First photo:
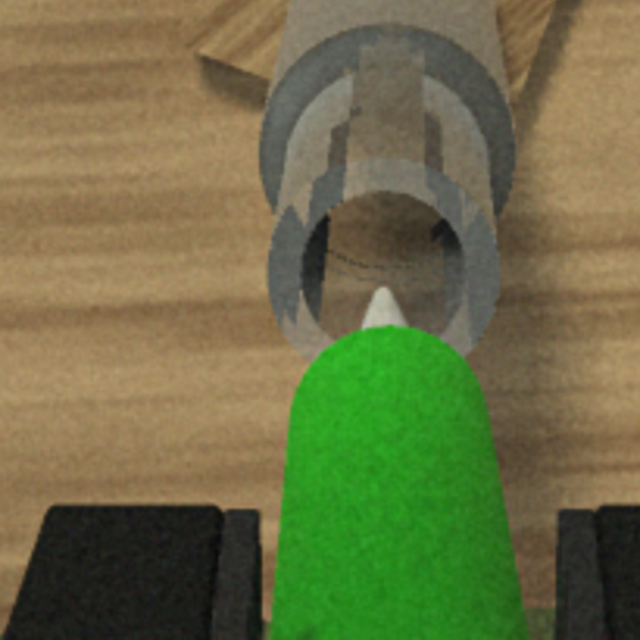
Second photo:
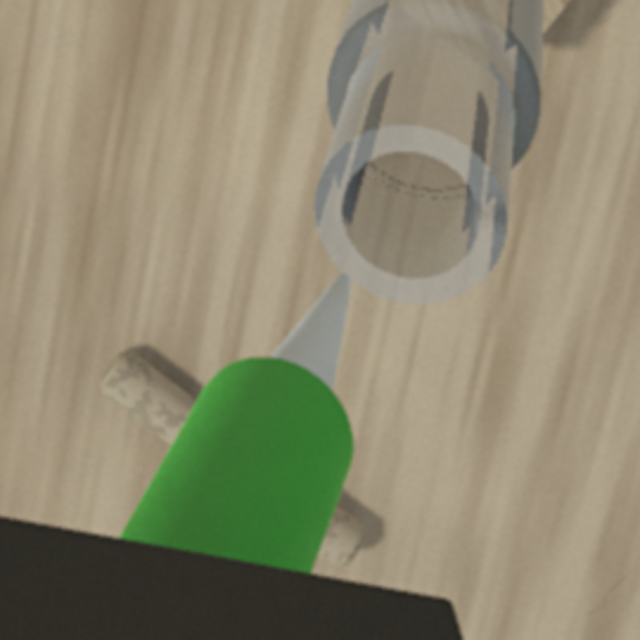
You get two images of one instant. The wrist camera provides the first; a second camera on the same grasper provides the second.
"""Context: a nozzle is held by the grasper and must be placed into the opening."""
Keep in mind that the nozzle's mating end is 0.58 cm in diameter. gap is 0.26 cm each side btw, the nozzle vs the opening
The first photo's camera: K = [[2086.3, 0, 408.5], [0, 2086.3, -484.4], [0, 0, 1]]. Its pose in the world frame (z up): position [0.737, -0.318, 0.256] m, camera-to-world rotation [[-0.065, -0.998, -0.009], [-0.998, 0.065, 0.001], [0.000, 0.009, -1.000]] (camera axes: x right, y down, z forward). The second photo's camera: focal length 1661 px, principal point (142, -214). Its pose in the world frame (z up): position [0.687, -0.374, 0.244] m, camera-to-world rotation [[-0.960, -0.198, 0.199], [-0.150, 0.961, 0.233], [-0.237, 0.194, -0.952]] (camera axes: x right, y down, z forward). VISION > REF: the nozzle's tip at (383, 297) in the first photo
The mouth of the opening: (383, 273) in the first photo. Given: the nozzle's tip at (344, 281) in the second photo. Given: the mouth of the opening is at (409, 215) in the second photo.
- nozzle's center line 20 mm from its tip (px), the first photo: (388, 417)
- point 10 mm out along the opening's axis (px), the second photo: (398, 274)
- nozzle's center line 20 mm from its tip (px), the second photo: (279, 420)
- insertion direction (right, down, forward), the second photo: [0.24, -0.19, 0.95]
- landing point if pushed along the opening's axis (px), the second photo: (365, 199)
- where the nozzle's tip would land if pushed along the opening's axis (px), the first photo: (385, 217)
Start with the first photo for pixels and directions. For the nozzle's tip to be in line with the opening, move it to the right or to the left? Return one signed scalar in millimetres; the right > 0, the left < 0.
0.0
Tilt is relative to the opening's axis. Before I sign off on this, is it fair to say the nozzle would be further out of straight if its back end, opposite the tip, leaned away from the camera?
No
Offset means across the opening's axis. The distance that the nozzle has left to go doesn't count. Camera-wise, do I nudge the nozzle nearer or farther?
farther
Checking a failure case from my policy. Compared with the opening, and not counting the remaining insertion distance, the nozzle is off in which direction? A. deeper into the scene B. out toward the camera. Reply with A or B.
B
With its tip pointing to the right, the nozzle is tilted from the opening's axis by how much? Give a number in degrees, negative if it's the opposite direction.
-1
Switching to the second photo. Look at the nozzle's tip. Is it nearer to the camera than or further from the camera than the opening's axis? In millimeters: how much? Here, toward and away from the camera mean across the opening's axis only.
0.3 mm nearer
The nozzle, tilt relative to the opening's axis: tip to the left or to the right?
right
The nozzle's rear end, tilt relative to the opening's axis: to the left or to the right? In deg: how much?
5 deg left
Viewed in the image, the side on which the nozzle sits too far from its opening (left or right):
Left
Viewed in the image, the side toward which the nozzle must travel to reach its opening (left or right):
Right
